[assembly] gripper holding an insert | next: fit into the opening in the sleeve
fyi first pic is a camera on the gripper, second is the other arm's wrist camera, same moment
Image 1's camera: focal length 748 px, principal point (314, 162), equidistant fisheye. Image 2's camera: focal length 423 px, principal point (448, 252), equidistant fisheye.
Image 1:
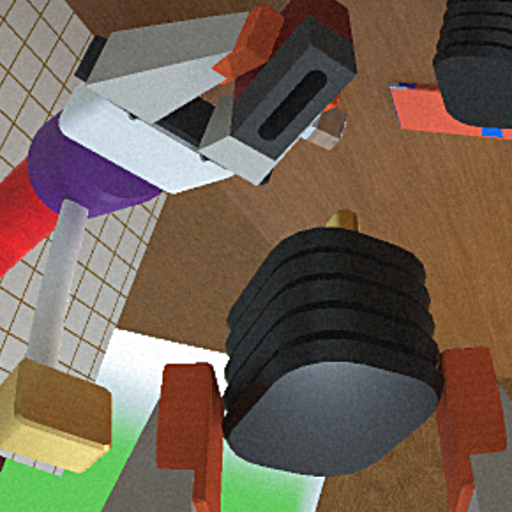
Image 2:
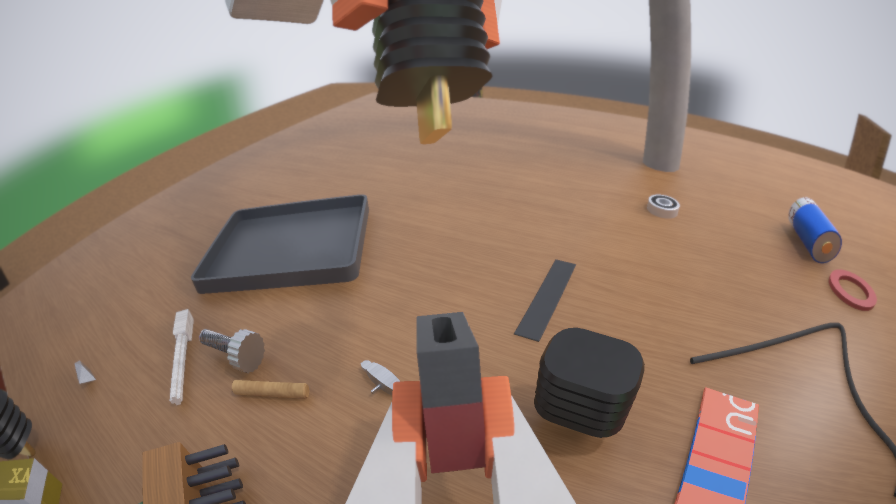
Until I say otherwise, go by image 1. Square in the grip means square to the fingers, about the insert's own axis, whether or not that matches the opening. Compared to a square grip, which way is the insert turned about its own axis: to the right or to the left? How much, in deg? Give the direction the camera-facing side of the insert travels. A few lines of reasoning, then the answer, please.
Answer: Across its leading end, its midline runs from (310, 246) to (331, 253)
Square in the fingers, that would run from (309, 250) to (332, 249)
So it's rolled about 30° to the right
Final answer: 30° right
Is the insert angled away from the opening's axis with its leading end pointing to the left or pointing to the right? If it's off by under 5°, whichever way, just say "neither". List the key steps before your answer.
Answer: Leading end at (320, 249)
30 mm back along its center line: (326, 361)
If it were straight, that would be at (326, 361)
The difference has a component of 0.0 px to the right
At about 5.21 px/mm, that's 0.0 / 5.21 = 0.0 mm
Its back end leans asin(0.0 / 30) = 0° that way
Final answer: neither
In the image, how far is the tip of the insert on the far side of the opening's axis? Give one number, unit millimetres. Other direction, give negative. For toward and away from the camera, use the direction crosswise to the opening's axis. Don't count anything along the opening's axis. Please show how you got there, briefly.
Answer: Image 1: leading end at (320, 249), opening at (291, 106)
Image 2: leading end at (434, 137), opening at (443, 328)
Let g be the gap along the axis, d the offset away from image 1's camera, and s the offset to the right in image 1
s ≈ 6.0 mm
In image 1 it looks 31.3 mm out along the axis: 0.58 g + 0.82 d - 0.02 s = 31.3
In image 2 it looks 58.0 mm out along the axis: 0.96 g - 0.21 d + 0.18 s = 58.0
Solving: g = 58.6 mm, d = -3.1 mm
Final answer: -3.1
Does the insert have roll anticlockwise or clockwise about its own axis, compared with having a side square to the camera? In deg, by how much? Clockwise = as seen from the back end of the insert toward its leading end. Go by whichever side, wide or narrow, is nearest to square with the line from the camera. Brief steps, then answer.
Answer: Across its leading end, its midline runs from (310, 246) to (331, 253)
Square to the camera, that would run from (309, 250) to (332, 249)
So it's rolled about 30° clockwise
Final answer: 30° clockwise
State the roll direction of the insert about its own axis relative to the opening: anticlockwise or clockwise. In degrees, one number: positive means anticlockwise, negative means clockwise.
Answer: 10
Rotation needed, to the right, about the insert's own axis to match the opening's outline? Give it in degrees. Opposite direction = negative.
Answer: 10
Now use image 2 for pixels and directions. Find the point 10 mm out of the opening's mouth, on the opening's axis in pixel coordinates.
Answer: (440, 296)
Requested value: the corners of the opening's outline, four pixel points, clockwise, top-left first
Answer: (431, 318), (450, 316), (457, 341), (434, 343)
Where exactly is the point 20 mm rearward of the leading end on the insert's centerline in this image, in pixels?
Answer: (429, 76)
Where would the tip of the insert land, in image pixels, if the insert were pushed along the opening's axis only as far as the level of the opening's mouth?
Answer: (450, 322)
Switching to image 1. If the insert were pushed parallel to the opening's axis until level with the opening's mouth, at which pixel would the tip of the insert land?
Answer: (312, 97)
